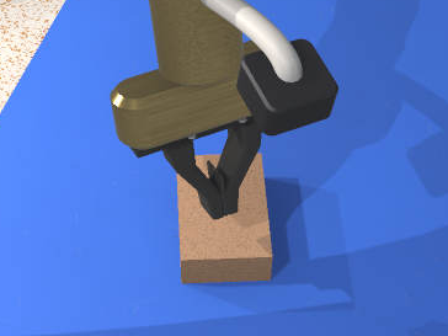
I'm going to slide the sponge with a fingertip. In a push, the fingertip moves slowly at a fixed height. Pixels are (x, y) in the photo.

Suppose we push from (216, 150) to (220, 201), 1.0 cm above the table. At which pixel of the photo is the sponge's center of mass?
(222, 216)

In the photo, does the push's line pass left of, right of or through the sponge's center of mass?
Through it

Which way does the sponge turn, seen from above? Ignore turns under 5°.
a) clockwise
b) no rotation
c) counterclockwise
b
